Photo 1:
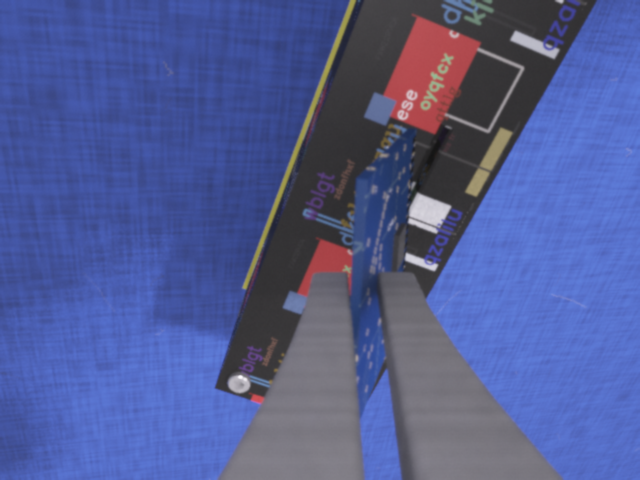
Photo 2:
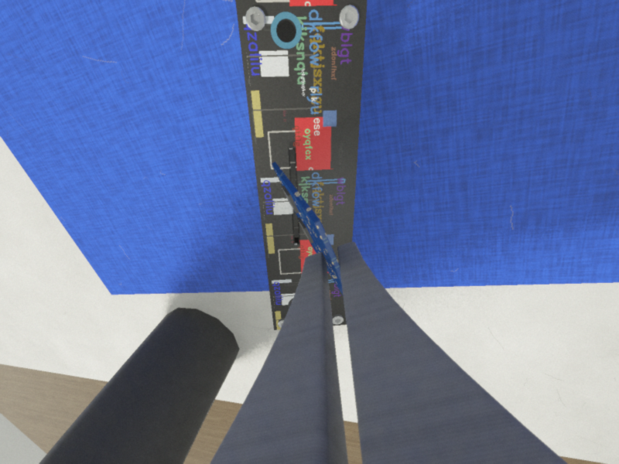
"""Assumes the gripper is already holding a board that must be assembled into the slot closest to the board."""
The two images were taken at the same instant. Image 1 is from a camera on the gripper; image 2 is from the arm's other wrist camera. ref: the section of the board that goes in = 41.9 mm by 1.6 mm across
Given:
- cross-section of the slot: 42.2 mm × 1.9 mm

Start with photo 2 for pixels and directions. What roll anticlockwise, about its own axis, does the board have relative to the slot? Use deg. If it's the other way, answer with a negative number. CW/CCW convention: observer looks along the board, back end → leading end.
21
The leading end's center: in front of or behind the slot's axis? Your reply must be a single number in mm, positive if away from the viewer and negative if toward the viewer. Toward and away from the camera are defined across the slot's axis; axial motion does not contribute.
0.0
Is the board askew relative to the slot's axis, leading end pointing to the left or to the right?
Left
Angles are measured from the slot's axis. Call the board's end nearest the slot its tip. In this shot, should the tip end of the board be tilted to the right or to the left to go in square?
It should be tilted to the right.
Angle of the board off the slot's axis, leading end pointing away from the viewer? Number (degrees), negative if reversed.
-3
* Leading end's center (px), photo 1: [404, 228]
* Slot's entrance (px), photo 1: [402, 214]
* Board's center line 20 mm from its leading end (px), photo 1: [384, 264]
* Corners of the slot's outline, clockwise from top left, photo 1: [441, 125], [450, 129], [368, 290], [361, 287]
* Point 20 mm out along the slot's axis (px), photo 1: [408, 260]
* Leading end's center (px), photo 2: [295, 208]
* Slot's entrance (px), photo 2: [294, 201]
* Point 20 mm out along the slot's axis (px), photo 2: [296, 225]
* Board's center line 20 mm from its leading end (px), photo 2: [313, 235]
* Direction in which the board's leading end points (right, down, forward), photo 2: [-0.34, -0.51, 0.79]
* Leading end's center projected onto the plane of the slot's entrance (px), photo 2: [294, 201]
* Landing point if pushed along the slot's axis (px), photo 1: [402, 214]
